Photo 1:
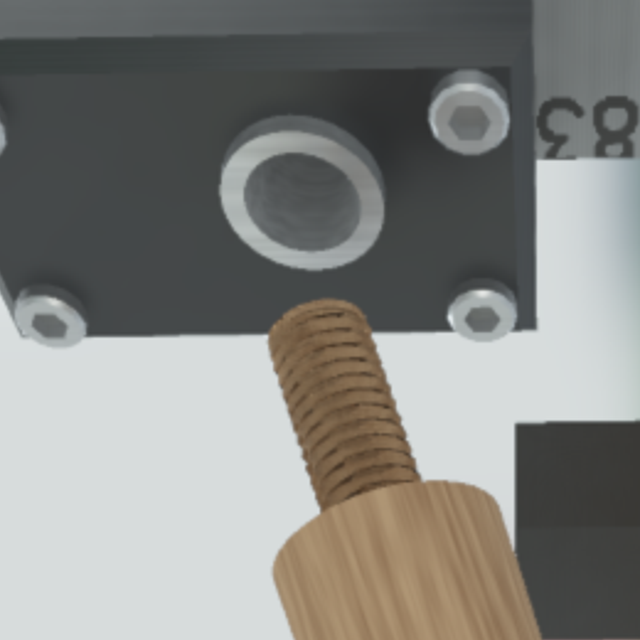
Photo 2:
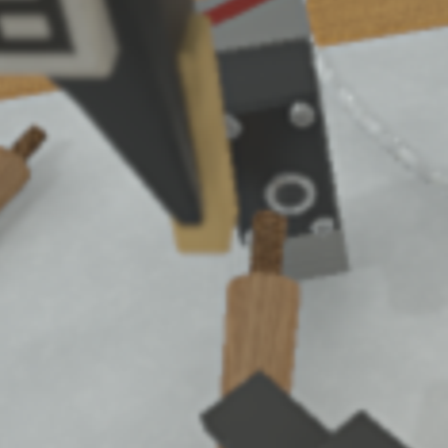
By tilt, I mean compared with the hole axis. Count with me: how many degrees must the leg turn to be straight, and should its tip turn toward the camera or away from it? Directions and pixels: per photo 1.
7.0 degrees, away from the camera.
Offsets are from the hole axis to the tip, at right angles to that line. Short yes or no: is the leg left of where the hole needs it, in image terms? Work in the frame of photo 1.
No
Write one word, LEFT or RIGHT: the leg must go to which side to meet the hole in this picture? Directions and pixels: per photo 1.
LEFT
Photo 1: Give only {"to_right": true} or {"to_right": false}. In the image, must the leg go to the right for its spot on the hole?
{"to_right": false}
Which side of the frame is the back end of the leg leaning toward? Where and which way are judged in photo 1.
Right
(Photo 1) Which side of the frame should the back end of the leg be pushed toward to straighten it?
Left
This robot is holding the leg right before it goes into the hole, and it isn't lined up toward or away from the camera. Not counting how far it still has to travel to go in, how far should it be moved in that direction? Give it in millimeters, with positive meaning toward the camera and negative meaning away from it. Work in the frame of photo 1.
+7 mm
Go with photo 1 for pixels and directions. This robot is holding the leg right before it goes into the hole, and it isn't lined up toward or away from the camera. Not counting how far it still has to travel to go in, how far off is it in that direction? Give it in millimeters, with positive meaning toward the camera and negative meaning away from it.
-7 mm
